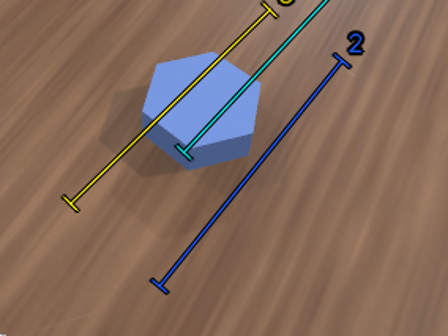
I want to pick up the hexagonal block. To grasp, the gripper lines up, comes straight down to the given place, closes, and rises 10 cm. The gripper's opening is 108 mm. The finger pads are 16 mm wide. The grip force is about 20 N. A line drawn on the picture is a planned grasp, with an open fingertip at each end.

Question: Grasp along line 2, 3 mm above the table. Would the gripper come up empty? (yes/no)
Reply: yes
